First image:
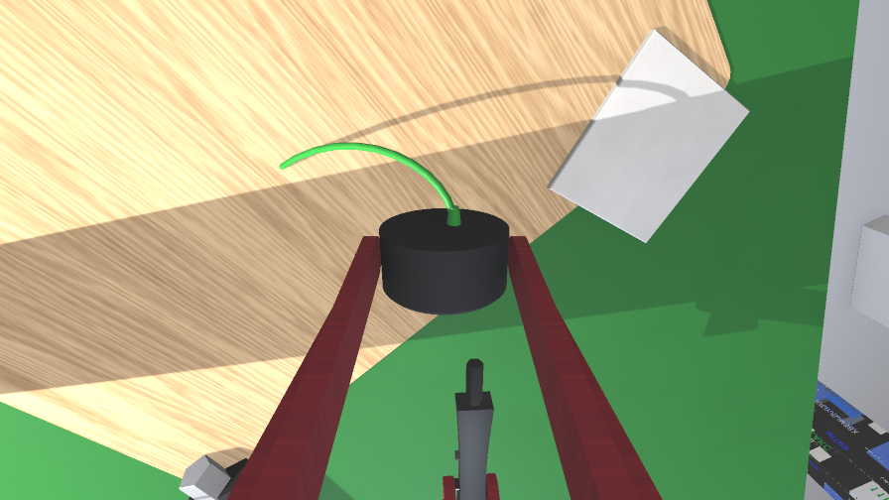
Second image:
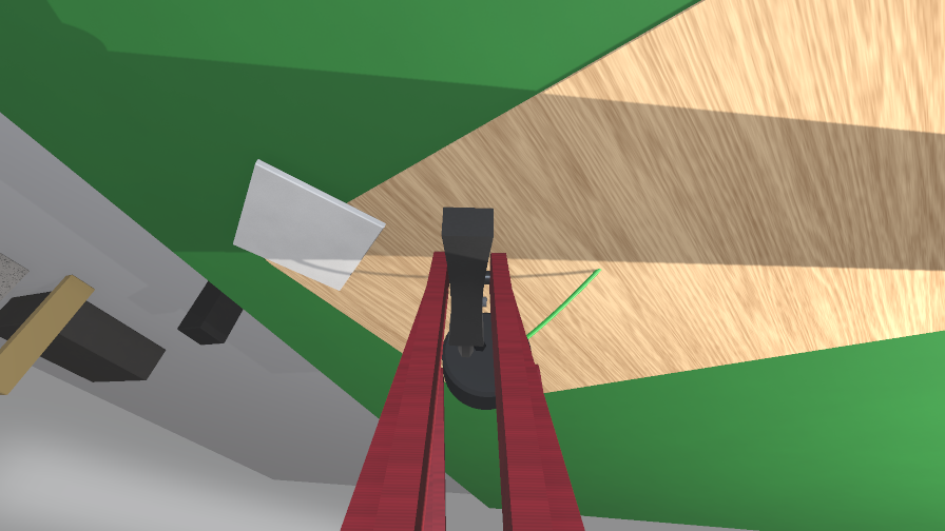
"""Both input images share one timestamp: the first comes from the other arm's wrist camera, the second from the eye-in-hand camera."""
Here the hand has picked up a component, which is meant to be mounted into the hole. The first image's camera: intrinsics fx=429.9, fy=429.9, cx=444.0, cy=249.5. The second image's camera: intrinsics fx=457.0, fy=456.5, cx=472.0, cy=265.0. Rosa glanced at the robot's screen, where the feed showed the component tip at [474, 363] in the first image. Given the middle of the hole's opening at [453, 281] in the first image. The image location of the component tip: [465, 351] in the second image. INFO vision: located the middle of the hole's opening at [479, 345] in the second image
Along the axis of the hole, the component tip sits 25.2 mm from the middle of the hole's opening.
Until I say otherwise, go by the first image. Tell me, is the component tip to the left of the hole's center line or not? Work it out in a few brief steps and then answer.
Tip at [474, 363], hole at [453, 281]
Gap along the axis ≈ 25.2 mm
Pushed straight in, it lands at [476, 299]
Its miss has a component of 23.1 px to the right
Scale that way ≈ 2.91 px/mm
Offset = 23.1 / 2.91 = 7.9 mm
=> no
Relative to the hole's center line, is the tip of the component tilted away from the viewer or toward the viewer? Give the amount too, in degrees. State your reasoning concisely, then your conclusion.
Tip at [474, 363]
50 mm back along its center line: [472, 467]
If it were straight, that would be at [472, 467]
The difference has a component of 0.0 px away from the viewer
At about 2.14 px/mm, that's 0.0 / 2.14 = 0.0 mm
Its back end leans asin(0.0 / 50) = 0° that way
=> 0°
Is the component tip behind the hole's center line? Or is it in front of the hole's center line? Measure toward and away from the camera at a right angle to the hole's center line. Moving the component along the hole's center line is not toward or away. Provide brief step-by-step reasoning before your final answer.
The first image: tip at [474, 363], hole at [453, 281]
The second image: tip at [465, 351], hole at [479, 345]
Let g be the gap along the axis, d the offset away from the first image's camera, and s the offset to the right in the first image
s ≈ 7.9 mm
In the first image it looks 28.5 mm out along the axis: 0.89 g - 0.45 d + 0.01 s = 28.5
In the second image it looks -3.0 mm out along the axis: 0.4 g + 0.9 d - 0.16 s = -3.0
Solving: g = 25.3 mm, d = -13.2 mm
=> in front
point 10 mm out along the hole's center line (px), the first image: [453, 306]
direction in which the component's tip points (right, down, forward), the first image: [0.00, -0.93, -0.38]
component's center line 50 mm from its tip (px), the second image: [466, 291]
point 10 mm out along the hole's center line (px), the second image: [480, 336]
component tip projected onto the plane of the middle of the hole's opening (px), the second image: [465, 372]
